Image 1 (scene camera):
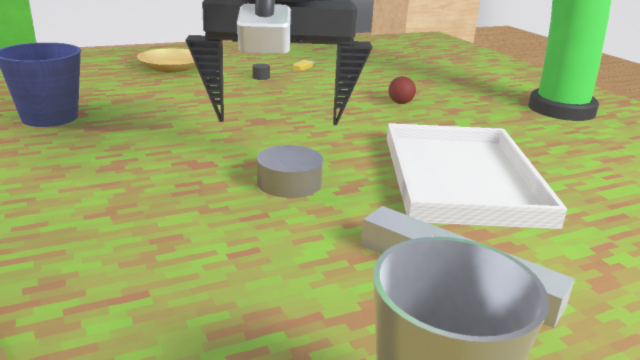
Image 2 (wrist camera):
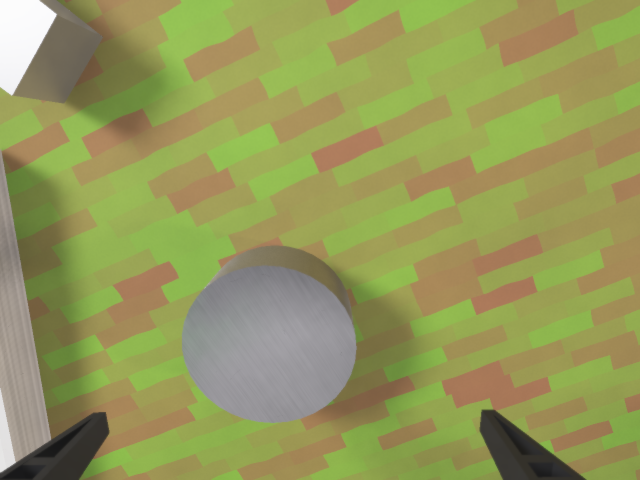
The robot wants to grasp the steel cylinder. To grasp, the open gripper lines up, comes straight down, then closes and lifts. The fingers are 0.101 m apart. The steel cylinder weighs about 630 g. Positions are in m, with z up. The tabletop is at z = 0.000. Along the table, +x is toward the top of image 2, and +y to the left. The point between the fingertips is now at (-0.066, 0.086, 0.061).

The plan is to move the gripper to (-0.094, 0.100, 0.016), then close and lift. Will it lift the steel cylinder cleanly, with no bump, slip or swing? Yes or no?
No

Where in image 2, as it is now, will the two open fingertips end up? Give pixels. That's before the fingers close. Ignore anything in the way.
(144, 400) and (392, 398)

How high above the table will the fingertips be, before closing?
0.016 m
